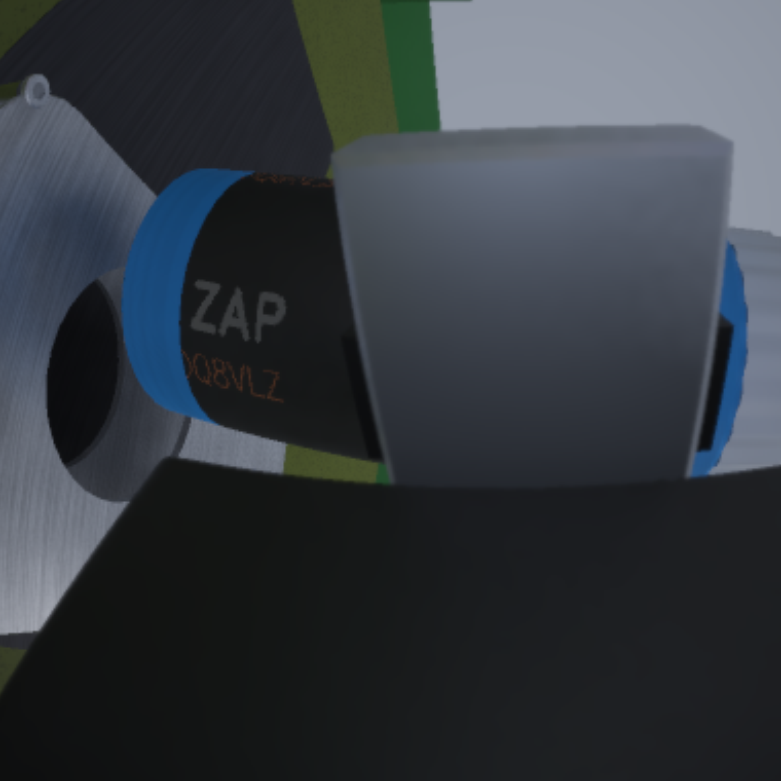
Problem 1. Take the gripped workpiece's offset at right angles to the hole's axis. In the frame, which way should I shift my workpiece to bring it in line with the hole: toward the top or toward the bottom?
bottom
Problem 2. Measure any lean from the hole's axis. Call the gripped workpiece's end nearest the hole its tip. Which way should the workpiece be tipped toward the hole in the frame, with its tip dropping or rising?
dropping
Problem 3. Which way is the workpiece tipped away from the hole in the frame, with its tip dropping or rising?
rising
